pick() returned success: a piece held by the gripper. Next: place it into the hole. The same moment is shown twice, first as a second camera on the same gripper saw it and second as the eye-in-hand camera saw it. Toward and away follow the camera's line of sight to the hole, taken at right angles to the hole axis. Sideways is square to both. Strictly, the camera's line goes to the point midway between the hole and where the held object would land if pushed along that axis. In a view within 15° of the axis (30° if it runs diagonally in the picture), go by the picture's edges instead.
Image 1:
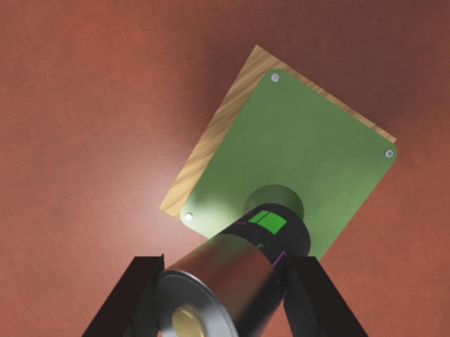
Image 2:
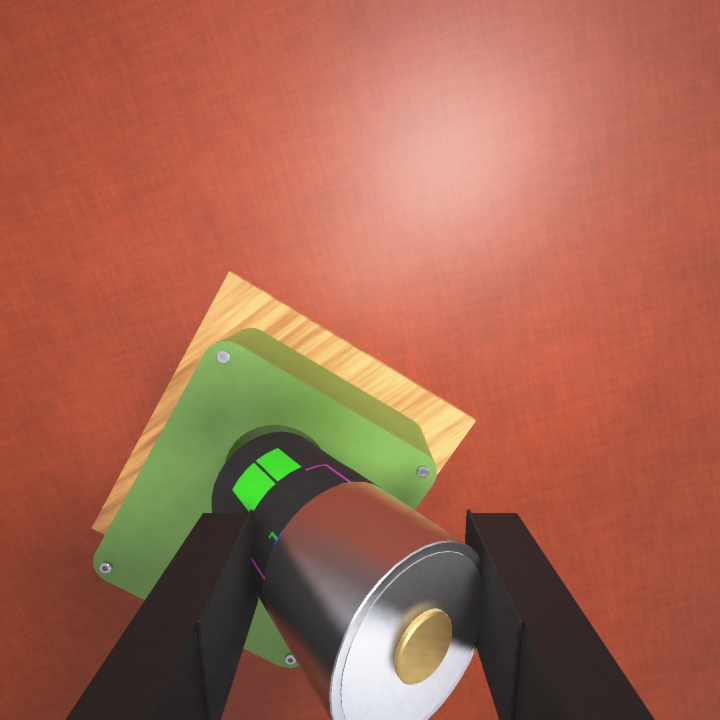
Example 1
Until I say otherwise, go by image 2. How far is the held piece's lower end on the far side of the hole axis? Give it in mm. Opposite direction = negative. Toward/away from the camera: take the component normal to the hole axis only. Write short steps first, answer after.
Image 2: tip at (271, 488), hole at (277, 474)
Image 1: tip at (275, 235), hole at (273, 214)
Let g be the gap along the axis, d the offset away from image 2's camera, and s the offset to the right in image 2
s ≈ 0.1 mm
In image 2 it looks 4.0 mm out along the axis: 0.5 g + 0.87 d = 4.0
In image 1 it looks 9.4 mm out along the axis: 0.41 g - 0.57 d - 0.71 s = 9.4
Solving: g = 16.4 mm, d = -4.8 mm
=> -4.8

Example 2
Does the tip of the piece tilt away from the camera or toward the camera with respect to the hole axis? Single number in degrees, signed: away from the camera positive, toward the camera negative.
17

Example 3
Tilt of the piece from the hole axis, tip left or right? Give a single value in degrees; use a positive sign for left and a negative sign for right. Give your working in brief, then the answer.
Tip at (271, 488)
50 mm back along its center line: (379, 600)
If it were straight, that would be at (206, 651)
The difference has a component of 147.6 px right
At about 5.84 px/mm, that's 147.6 / 5.84 = 25.3 mm
Its tail end leans asin(25.3 / 50) = 30° that way, so its tip points left
=> 30

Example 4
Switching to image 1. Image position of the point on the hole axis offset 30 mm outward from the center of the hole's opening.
(287, 240)

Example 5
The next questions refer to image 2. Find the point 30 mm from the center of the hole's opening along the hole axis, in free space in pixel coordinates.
(253, 533)

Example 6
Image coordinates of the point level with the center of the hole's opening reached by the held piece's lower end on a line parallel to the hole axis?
(282, 461)

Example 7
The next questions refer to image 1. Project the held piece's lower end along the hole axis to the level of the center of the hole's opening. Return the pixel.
(269, 221)

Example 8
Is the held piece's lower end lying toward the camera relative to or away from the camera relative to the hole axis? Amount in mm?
away, 3.1 mm

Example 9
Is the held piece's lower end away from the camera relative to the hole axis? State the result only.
yes
